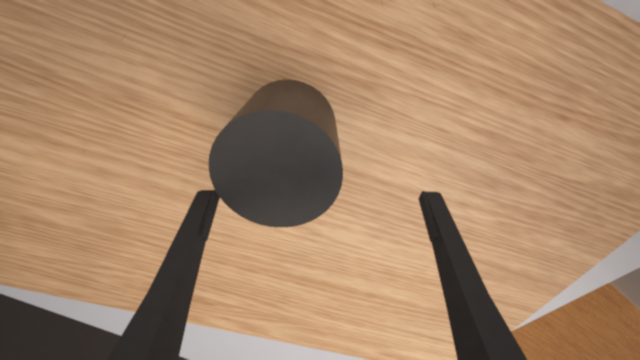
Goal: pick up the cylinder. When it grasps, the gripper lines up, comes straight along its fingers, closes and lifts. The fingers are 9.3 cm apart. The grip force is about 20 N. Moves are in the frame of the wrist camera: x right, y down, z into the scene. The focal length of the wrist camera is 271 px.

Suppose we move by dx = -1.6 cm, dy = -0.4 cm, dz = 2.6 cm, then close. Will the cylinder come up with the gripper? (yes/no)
no

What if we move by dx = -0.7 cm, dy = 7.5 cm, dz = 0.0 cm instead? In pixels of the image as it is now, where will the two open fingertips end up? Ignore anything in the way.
(202, 356) and (404, 357)
